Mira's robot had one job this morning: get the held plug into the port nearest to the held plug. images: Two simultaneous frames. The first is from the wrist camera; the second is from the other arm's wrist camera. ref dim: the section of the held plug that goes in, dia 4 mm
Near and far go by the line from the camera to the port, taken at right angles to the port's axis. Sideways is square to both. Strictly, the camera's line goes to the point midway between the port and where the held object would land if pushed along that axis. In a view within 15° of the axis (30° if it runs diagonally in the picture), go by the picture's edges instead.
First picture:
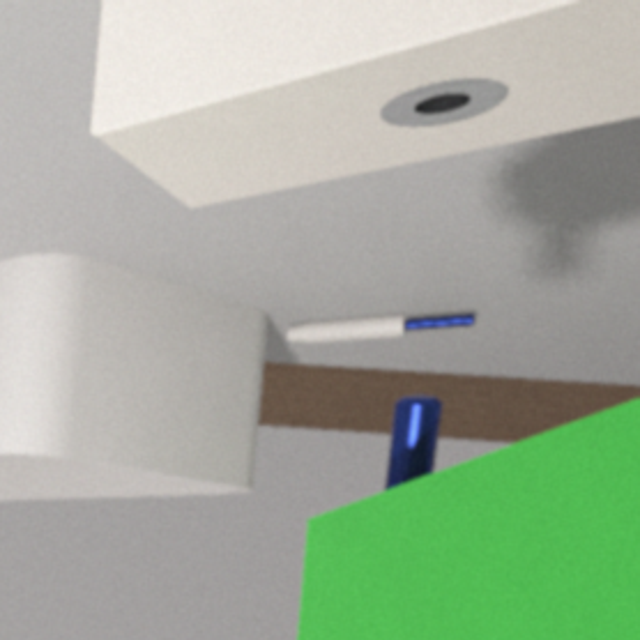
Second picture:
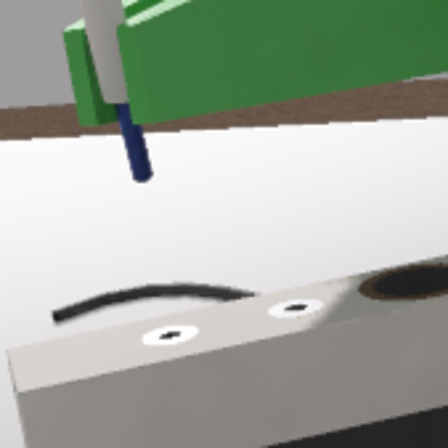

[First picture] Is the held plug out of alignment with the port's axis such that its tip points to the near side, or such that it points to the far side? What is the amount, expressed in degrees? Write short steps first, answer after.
If it were straight, the held plug would be seen about 79° from end-on
It's seen about 98° from end-on
Its back end leans 98 - 79 = 19° to the far side, so its tip points to the near side
So: 19° to the near side

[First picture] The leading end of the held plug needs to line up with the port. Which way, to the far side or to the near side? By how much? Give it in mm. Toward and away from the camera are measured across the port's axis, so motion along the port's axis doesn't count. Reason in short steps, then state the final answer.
The first picture: tip at (419, 397), port at (442, 103)
The second picture: tip at (143, 179), port at (170, 335)
Let g be the gap along the axis, d the offset away from the first picture's camera, and s the offset to the right in the first picture
s ≈ 0.3 mm
In the first picture it looks 28.1 mm out along the axis: 0.92 g + 0.4 d = 28.1
In the second picture it looks 29.1 mm out along the axis: 0.96 g - 0.29 d - 0.02 s = 29.1
Solving: g = 30.4 mm, d = 0.3 mm
So: 0.3 mm to the near side
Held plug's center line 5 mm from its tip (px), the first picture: (413, 444)
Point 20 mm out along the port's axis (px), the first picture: (425, 295)
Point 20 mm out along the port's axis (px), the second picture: (152, 234)
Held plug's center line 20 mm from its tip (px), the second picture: (120, 83)
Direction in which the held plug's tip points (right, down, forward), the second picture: [0.20, 0.82, 0.54]
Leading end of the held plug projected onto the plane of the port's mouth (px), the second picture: (171, 335)
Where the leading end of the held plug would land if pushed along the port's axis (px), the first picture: (445, 103)

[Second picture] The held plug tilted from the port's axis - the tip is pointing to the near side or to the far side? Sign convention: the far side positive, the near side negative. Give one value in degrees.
18

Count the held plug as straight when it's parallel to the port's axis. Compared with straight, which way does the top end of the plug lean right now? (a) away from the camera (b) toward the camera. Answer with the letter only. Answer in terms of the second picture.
b
